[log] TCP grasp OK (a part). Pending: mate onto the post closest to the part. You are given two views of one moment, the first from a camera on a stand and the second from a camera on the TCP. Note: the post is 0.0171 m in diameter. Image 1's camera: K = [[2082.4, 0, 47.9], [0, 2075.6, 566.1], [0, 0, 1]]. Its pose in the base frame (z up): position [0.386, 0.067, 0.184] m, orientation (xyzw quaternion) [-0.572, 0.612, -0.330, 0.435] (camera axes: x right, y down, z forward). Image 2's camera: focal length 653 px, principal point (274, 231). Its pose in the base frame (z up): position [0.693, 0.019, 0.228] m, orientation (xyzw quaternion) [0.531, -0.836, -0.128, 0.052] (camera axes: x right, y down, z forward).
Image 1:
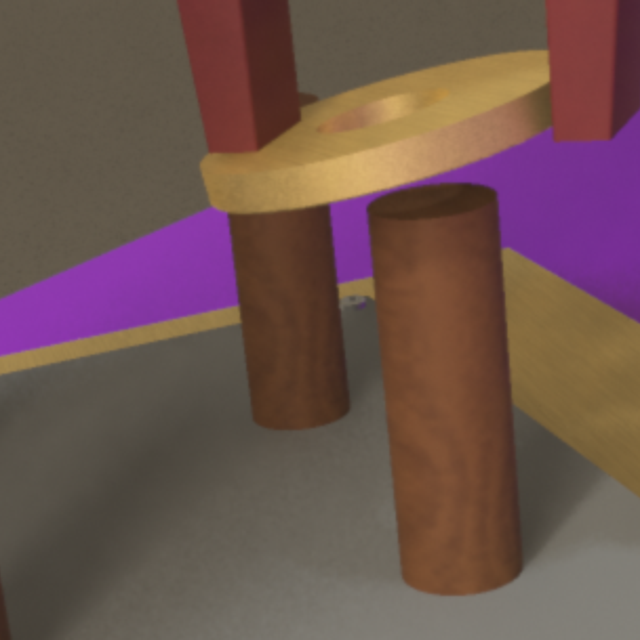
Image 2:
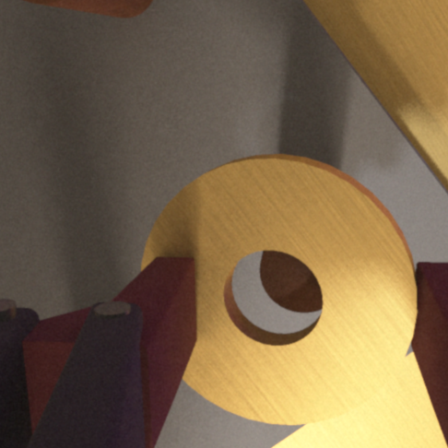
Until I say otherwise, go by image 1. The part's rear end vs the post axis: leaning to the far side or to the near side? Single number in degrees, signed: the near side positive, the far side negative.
-3
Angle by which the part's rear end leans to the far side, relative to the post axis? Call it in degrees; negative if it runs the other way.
3
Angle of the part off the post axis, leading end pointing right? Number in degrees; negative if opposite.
9
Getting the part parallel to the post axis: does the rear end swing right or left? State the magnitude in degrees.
right, 9°
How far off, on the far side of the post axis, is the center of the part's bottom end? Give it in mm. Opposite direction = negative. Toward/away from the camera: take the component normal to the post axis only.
1
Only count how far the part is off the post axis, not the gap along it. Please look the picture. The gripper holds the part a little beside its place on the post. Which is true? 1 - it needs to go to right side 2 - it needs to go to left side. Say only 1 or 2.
1
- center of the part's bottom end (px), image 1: (392, 150)
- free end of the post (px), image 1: (431, 200)
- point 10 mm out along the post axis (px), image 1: (425, 125)
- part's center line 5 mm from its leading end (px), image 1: (382, 113)
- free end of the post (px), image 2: (303, 271)
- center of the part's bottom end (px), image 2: (278, 288)
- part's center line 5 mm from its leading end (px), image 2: (272, 298)
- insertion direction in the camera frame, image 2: [0.05, -0.27, 0.96]
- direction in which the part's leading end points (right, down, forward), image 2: [0.22, -0.26, 0.94]
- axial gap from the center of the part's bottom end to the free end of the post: 7 mm
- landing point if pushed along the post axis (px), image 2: (280, 275)
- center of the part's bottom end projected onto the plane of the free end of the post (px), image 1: (397, 203)
